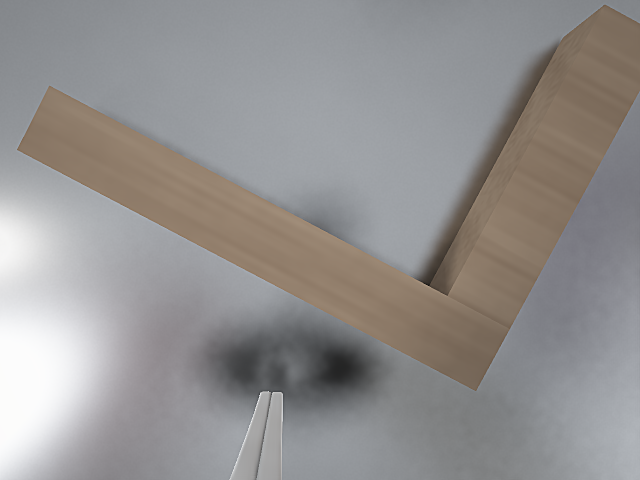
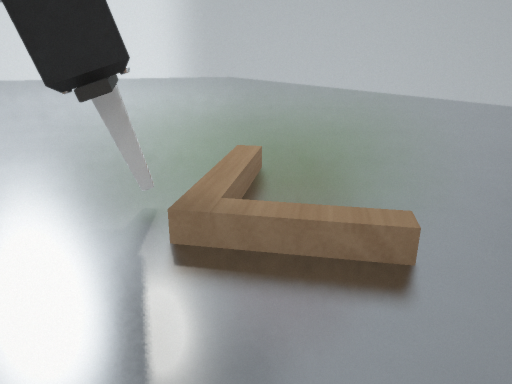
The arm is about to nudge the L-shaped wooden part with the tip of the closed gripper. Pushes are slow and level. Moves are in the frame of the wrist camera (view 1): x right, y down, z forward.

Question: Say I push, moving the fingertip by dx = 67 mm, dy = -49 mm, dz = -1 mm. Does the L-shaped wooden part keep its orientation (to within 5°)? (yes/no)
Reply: no
